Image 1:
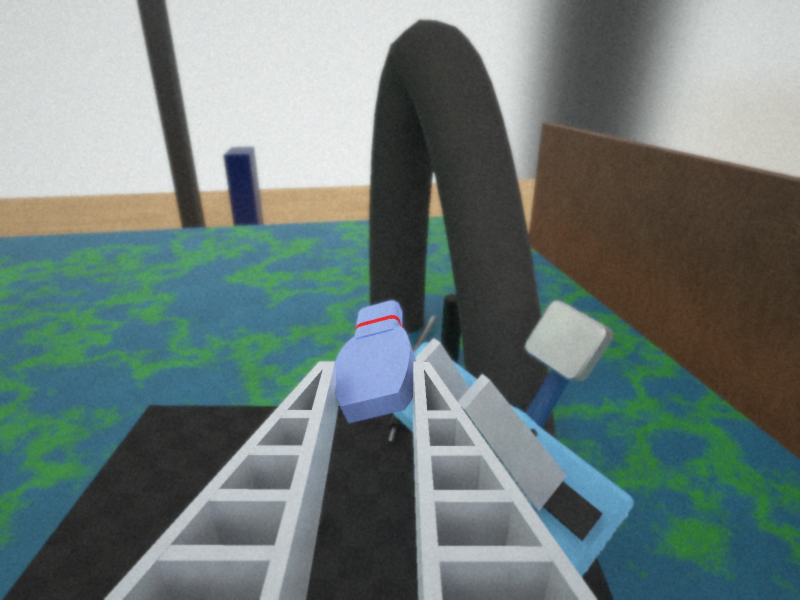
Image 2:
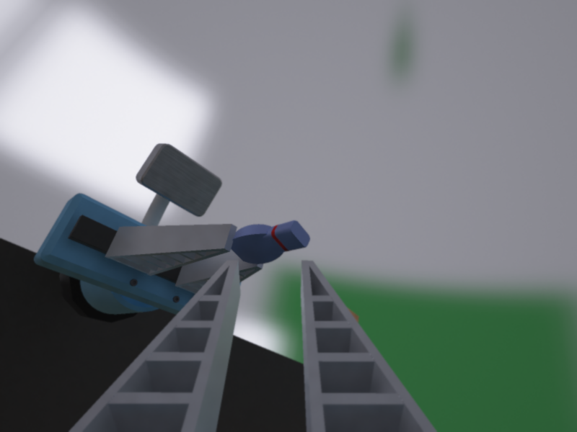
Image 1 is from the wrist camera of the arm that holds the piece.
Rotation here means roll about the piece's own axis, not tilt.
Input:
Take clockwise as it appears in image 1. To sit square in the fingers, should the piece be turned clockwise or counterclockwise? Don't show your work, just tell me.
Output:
clockwise
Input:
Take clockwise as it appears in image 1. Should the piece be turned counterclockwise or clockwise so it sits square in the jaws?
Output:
clockwise
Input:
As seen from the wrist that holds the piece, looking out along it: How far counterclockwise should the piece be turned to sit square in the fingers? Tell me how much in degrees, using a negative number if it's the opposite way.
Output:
-17
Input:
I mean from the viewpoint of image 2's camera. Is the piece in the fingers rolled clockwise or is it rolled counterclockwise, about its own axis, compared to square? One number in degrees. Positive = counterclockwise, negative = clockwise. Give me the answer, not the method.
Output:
-17
